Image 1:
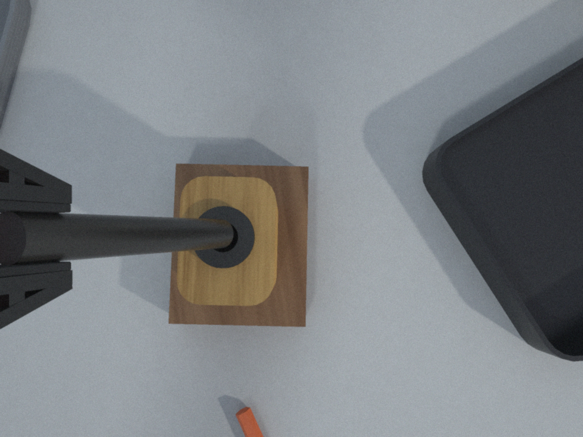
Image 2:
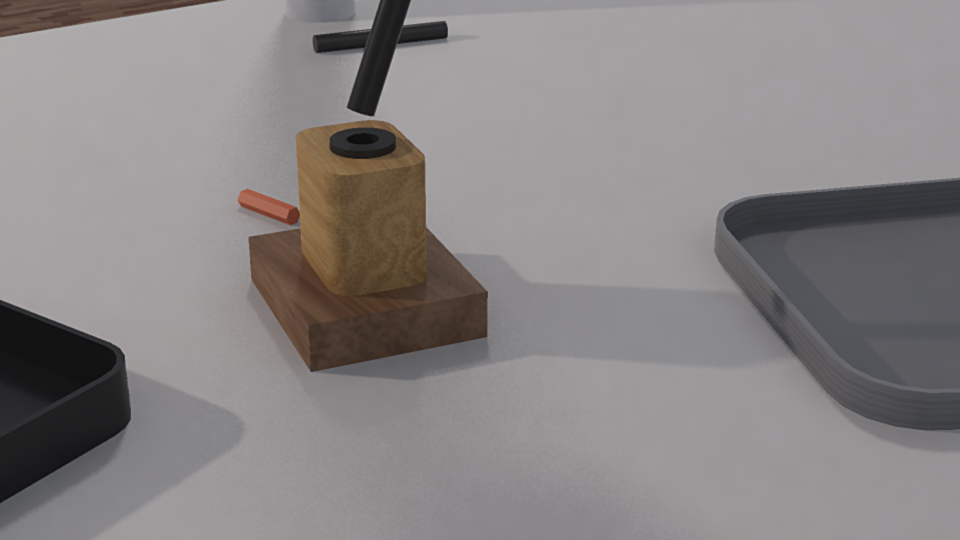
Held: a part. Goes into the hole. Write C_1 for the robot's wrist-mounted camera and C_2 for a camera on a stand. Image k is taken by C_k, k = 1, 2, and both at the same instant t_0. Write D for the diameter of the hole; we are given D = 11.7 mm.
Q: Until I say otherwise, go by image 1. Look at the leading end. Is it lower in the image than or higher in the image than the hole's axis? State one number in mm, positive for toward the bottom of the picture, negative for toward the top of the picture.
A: -1
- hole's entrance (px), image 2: [362, 138]
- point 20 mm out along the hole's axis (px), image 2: [360, 85]
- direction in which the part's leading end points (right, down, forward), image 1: [0.37, 0.02, 0.93]
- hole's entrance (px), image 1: [222, 237]
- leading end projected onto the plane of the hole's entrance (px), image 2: [361, 139]
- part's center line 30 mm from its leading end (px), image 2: [386, 30]
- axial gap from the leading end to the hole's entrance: 11 mm
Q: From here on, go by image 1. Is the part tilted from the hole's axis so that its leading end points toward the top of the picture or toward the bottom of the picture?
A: up
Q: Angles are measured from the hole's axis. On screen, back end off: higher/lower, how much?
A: Lower, 3.5°
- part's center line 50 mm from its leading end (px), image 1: [117, 235]
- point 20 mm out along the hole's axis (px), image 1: [214, 234]
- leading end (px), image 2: [360, 111]
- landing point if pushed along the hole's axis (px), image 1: [224, 235]
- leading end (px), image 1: [220, 233]
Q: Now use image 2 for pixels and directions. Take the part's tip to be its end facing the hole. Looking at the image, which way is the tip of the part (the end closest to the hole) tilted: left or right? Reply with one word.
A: left
